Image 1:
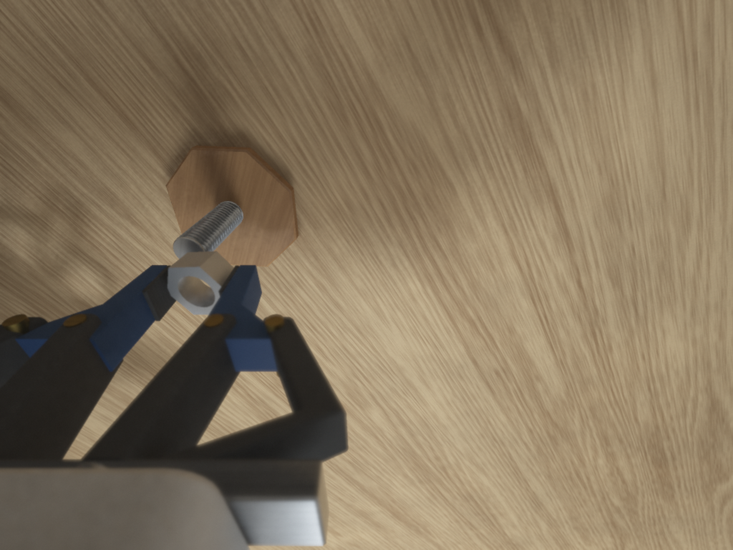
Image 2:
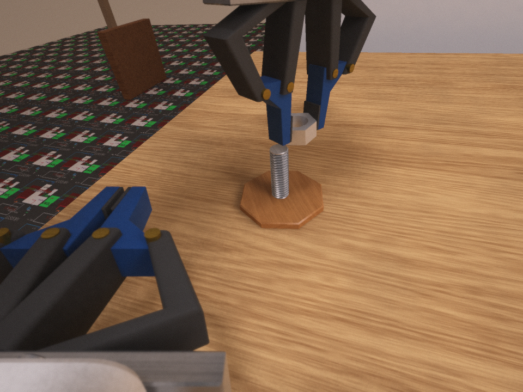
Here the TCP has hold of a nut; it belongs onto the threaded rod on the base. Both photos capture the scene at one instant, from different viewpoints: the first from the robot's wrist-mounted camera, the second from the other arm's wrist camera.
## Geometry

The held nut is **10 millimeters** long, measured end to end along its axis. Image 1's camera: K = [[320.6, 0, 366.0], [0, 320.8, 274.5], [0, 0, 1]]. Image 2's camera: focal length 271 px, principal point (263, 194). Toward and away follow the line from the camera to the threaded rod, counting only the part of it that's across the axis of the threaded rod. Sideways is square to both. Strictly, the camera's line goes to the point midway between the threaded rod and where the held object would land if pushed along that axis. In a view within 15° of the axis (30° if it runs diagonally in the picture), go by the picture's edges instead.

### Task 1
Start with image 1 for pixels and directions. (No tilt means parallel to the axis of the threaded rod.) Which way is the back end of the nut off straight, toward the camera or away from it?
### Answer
Away from the camera, by 4°.
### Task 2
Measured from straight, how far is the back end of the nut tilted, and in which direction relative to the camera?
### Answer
4°, away from the camera
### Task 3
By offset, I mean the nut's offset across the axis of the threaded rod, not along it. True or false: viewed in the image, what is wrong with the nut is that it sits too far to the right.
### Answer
True
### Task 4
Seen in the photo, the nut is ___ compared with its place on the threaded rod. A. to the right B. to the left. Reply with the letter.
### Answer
A
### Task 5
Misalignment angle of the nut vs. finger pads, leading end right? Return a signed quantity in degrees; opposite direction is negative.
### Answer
9
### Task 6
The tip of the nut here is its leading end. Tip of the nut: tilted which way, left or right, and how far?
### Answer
3° to the right
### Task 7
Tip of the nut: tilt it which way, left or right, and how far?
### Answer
3° to the left
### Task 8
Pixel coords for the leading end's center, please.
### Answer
(213, 275)
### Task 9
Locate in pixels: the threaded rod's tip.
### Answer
(188, 252)
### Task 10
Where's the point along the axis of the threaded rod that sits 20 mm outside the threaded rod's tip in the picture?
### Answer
(154, 283)
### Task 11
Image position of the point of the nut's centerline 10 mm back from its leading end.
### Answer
(196, 291)
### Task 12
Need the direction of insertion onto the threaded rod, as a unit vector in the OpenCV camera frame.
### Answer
[0.07, -0.55, 0.83]
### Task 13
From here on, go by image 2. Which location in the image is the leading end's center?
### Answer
(297, 136)
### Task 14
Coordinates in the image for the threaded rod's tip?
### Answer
(278, 148)
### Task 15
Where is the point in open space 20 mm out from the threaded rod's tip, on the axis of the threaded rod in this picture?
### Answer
(277, 118)
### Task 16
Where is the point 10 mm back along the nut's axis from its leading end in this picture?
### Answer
(297, 121)
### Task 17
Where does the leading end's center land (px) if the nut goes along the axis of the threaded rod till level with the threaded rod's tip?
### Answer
(297, 145)
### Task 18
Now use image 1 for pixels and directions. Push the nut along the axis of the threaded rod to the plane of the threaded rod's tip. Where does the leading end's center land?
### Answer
(221, 266)
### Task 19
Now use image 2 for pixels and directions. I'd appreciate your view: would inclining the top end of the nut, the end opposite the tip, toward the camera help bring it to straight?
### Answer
No
